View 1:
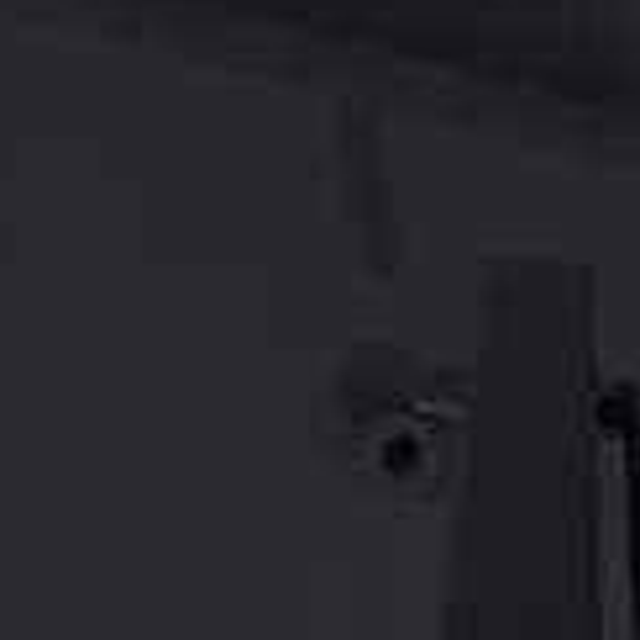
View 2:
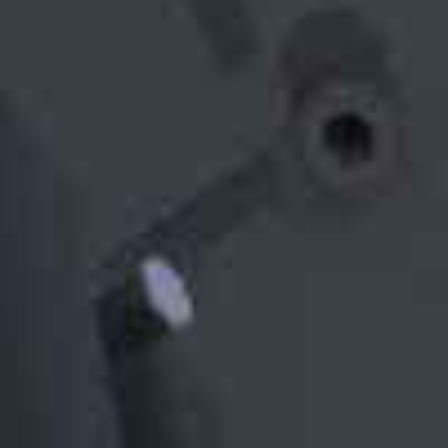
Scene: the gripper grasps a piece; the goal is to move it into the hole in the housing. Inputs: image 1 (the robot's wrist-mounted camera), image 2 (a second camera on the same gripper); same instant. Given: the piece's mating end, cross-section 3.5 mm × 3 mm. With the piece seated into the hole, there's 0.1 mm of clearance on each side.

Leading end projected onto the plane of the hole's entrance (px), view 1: (421, 379)
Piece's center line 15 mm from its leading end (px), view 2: (173, 239)
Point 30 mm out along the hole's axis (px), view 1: (426, 616)
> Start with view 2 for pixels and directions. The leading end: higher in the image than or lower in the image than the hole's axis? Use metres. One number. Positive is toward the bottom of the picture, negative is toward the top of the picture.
0.0024
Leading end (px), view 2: (258, 178)
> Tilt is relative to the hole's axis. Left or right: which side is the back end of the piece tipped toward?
Left
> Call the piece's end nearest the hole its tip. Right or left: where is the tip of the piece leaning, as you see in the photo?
right
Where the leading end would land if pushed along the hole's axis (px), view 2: (258, 169)
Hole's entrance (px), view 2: (348, 138)
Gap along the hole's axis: 0.0022 m
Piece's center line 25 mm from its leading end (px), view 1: (510, 398)
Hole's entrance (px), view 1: (402, 456)
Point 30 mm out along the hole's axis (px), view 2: (366, 281)
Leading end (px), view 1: (422, 388)
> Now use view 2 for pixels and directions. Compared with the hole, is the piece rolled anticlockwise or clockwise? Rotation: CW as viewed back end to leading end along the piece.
Anticlockwise
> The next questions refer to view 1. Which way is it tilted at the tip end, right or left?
left
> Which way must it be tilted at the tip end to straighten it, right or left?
right
